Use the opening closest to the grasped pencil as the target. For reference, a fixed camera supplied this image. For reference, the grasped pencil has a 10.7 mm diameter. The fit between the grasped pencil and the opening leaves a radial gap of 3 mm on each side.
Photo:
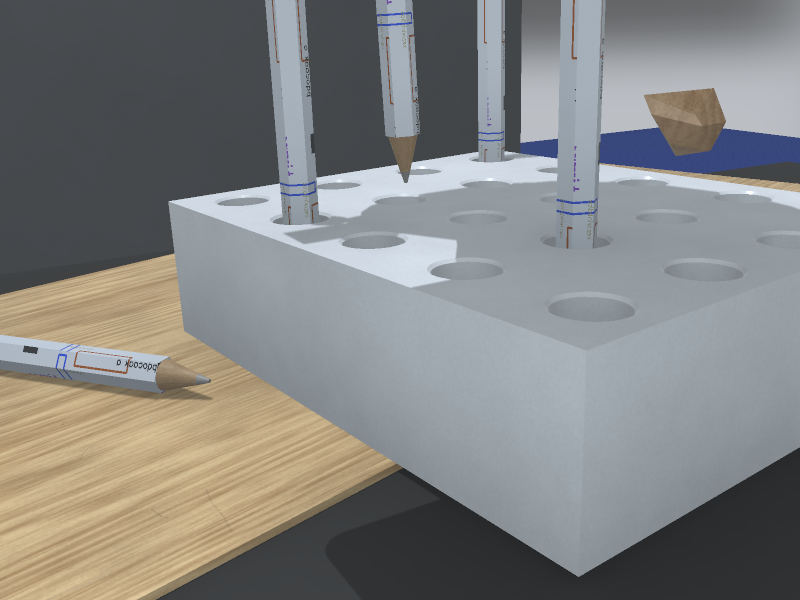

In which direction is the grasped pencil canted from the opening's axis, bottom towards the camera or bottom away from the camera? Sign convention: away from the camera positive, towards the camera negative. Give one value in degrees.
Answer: 1
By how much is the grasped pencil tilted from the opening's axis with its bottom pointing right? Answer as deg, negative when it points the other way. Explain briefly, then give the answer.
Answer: Bottom at (405, 182)
50 mm back along its center line: (394, 15)
If it were straight, that would be at (400, 15)
The difference has a component of 5.3 px left
At about 3.39 px/mm, that's 5.3 / 3.39 = 1.6 mm
Its top leans asin(1.6 / 50) = 2° that way, so its bottom points right
=> 2
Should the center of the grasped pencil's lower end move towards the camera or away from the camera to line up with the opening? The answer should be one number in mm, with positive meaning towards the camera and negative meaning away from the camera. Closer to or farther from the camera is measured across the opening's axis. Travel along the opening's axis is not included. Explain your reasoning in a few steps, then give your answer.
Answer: Bottom at (405, 182), opening at (400, 199)
Gap along the axis ≈ 5.8 mm
Pushed straight in, it lands at (406, 200)
Its miss has a component of 2.1 px towards the camera
Scale that way ≈ 0.64 px/mm
Offset = 2.1 / 0.64 = 3.3 mm
=> -3.3
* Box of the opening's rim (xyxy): [374, 193, 426, 204]
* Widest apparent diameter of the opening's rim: 52 px
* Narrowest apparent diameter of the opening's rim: 11 px
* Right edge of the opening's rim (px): (426, 198)
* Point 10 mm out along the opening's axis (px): (399, 167)
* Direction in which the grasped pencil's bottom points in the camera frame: [0.07, 0.94, 0.33]
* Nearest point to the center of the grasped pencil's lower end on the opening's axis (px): (399, 180)
